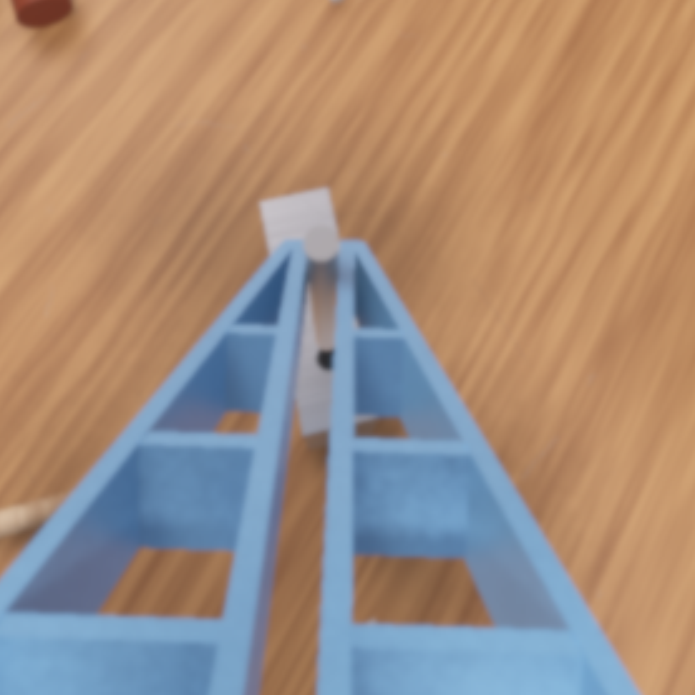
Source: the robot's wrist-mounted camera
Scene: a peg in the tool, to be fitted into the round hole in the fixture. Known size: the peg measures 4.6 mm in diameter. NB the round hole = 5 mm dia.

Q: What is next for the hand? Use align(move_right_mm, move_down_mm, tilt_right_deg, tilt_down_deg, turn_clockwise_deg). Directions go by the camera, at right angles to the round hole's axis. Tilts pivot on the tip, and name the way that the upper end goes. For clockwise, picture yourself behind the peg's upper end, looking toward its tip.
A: align(0.0, 0.2, 0, 0, 0)
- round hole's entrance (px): (328, 358)
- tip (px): (326, 337)
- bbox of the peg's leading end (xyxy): [314, 325, 338, 350]
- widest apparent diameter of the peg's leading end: 25 px
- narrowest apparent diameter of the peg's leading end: 24 px
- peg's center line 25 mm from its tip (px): (325, 311)

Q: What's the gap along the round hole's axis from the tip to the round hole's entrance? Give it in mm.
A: Hard to tell from nearly end-on: probably 8 to 31 mm. A look from the side would help.
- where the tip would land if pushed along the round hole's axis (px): (327, 357)
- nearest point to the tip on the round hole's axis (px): (326, 338)
